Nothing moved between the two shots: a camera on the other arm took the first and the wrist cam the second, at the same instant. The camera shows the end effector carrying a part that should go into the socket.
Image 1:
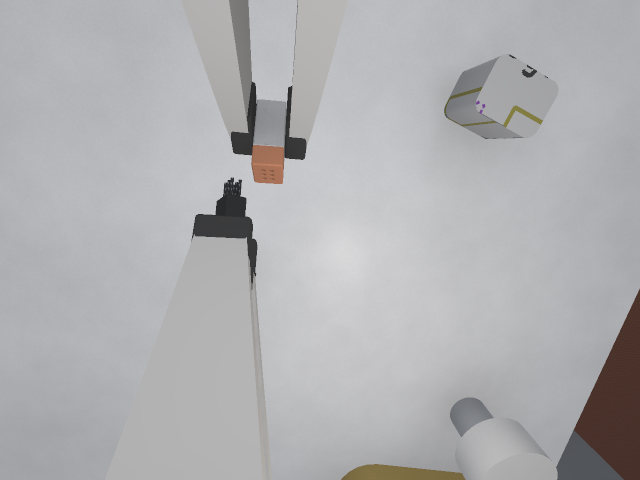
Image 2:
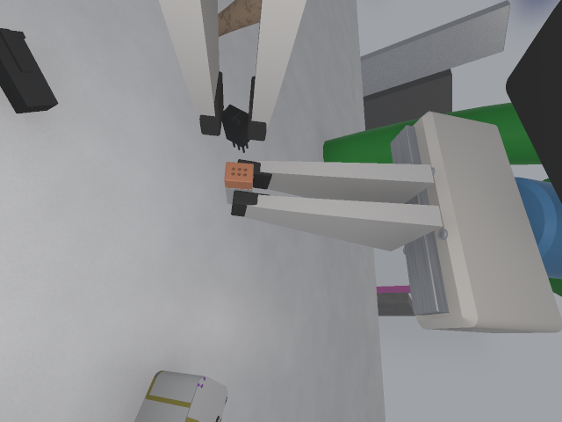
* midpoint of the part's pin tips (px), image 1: (233, 181)
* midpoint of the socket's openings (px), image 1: (267, 175)
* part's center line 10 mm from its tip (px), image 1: (230, 212)
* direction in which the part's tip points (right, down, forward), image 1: [0.03, -0.98, 0.21]
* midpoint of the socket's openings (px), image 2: (239, 171)
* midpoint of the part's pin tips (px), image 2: (240, 147)
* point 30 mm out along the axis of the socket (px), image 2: (237, 124)
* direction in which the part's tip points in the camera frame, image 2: [-0.01, 0.40, 0.92]
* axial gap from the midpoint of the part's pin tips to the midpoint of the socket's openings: 3 mm
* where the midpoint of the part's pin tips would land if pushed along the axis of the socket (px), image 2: (241, 151)
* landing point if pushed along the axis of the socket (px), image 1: (234, 172)
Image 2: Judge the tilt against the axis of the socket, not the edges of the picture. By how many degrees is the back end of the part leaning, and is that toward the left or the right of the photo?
6°, toward the left.
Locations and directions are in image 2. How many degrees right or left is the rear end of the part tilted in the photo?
6° left.
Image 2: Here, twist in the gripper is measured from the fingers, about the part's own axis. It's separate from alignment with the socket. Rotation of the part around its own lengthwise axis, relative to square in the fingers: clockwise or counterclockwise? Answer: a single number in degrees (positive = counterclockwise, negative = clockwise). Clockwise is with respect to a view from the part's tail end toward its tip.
-32
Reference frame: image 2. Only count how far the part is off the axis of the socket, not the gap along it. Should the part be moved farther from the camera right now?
No
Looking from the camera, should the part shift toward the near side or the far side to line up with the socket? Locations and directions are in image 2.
Near side
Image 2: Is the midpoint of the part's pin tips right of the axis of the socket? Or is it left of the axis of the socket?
right
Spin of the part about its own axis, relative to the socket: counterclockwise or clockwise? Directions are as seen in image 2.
clockwise
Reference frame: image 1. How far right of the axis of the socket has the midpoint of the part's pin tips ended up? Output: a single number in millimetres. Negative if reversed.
-10
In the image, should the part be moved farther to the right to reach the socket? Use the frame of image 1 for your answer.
Yes
